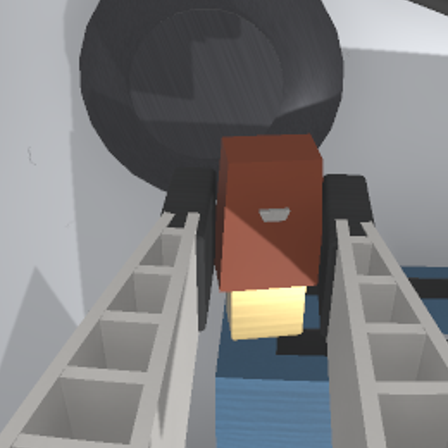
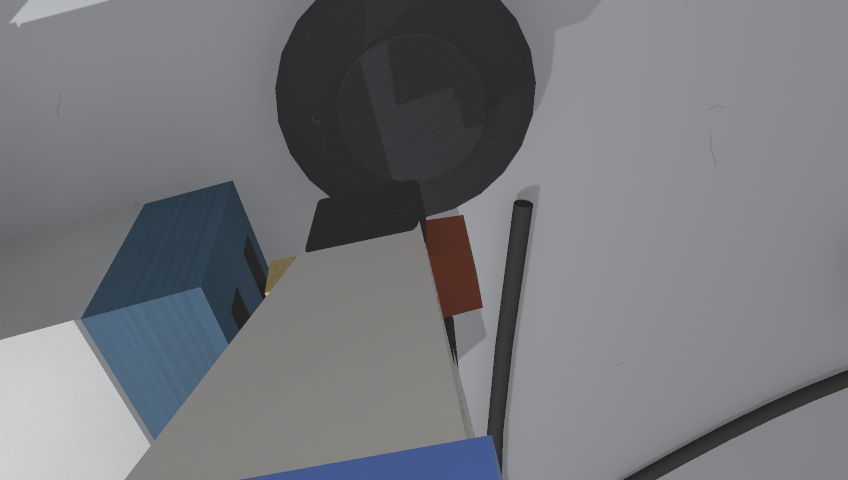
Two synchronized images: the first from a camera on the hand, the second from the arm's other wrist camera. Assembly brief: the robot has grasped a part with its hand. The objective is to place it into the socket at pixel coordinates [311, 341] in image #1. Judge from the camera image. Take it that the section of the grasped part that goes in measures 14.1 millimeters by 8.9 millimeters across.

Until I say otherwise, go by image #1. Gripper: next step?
Swing the part's tail end 7 deg farther from the camera, pivoting on its leading end. Twist it 11 deg clockwise, as seen from its tail end. Move the part 11 mm right and 12 mm farther from the camera. Then guide it straight in.
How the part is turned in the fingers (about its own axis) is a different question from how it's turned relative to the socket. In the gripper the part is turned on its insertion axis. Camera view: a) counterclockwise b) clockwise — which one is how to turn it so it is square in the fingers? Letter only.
b
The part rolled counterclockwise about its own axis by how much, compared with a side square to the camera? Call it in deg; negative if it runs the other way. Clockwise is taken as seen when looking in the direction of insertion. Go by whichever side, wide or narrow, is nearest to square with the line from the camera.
11
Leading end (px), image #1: (263, 323)
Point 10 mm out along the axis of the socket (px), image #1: (314, 304)
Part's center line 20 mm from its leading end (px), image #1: (266, 242)
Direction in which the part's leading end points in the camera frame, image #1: [-0.07, 0.87, 0.50]
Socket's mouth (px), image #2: (246, 326)
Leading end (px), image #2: (279, 301)
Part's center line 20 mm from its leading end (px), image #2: (375, 281)
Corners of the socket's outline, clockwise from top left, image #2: (236, 286), (260, 339), (256, 367), (231, 312)
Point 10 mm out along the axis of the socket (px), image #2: (289, 315)
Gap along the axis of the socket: 12 mm
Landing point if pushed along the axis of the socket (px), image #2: (221, 316)
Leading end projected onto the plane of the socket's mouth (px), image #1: (261, 369)
